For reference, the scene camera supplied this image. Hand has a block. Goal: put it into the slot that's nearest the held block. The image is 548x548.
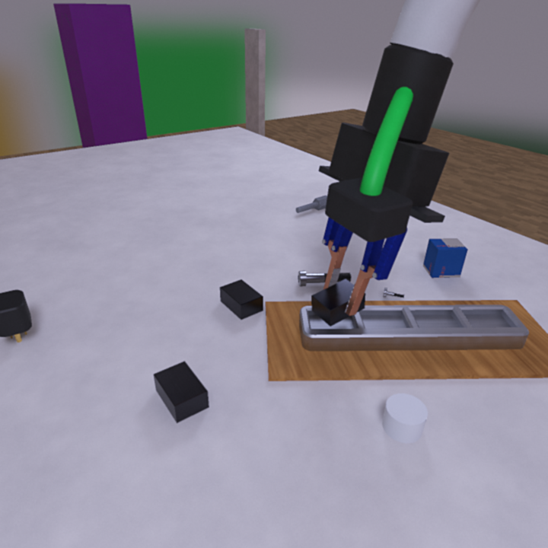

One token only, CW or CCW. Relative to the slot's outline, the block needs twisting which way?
CW

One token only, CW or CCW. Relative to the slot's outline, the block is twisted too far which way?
CCW

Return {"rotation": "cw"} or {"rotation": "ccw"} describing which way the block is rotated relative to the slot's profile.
{"rotation": "ccw"}

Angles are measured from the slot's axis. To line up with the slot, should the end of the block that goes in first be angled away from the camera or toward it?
toward

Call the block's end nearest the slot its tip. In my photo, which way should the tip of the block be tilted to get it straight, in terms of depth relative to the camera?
Toward the camera

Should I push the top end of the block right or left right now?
Right

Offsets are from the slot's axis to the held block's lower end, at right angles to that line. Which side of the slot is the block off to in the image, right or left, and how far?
Right, 5 mm

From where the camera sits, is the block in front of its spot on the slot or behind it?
behind
